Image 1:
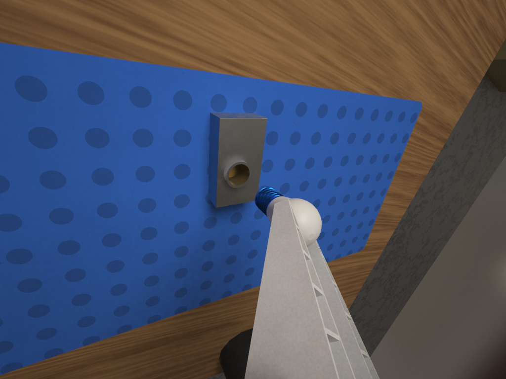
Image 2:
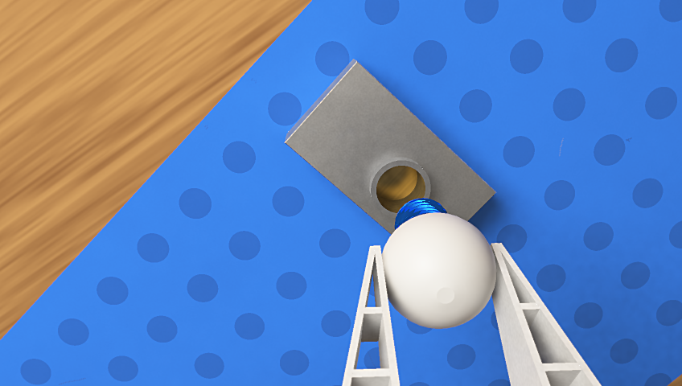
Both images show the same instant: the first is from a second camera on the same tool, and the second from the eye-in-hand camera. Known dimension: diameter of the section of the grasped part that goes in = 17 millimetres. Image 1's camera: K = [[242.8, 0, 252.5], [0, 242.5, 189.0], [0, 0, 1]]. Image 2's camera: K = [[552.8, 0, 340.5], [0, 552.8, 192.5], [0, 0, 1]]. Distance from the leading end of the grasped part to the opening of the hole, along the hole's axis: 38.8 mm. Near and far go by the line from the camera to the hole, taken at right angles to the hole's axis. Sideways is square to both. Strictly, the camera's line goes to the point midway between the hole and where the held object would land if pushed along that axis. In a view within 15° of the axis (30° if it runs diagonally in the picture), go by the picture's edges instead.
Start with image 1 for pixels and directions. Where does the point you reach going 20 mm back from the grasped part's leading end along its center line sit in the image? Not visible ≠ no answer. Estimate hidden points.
(281, 211)

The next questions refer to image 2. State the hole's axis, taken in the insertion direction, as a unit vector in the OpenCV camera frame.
[-0.05, -0.28, 0.96]

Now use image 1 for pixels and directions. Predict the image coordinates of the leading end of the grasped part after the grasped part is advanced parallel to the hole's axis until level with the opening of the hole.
(239, 175)

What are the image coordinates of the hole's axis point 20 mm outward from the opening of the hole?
(251, 185)

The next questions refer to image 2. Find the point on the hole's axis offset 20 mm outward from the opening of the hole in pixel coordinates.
(409, 205)

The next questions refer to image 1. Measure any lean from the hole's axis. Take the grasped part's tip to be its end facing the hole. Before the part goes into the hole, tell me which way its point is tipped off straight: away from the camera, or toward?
Away

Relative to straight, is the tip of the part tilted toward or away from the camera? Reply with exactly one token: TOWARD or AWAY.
AWAY

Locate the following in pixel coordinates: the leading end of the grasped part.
(265, 197)

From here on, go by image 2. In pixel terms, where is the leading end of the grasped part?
(421, 223)

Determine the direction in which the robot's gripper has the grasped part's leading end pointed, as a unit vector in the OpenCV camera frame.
[0.03, -0.27, 0.96]

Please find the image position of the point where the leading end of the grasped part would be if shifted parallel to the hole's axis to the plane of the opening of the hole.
(402, 188)

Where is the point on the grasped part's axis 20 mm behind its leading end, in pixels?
(429, 247)

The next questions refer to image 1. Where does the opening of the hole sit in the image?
(239, 175)

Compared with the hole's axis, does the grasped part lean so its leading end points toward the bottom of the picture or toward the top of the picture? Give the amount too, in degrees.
down, 1°

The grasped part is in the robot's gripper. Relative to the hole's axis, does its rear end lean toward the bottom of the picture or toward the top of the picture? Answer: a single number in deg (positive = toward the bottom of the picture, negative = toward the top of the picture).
-1

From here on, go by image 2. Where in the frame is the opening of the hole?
(400, 189)

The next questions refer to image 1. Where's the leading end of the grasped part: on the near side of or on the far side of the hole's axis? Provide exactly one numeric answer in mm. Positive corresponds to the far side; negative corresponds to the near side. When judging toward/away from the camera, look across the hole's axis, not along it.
0.5
